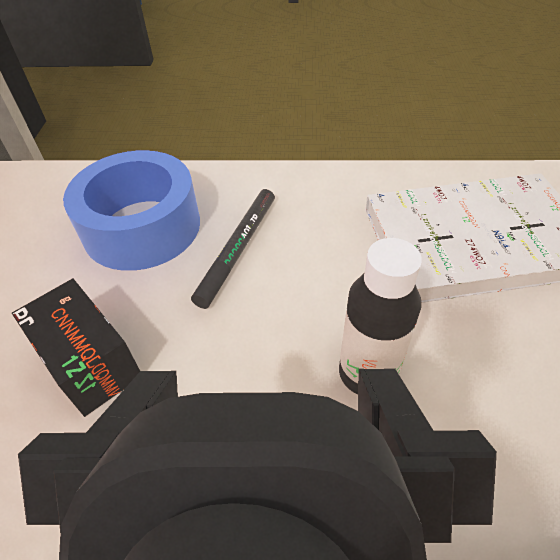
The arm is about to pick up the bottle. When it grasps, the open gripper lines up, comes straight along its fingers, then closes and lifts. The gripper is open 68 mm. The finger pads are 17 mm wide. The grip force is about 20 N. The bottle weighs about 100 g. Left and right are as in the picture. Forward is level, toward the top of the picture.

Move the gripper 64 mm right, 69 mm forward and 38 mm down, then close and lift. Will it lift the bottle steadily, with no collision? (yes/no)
no
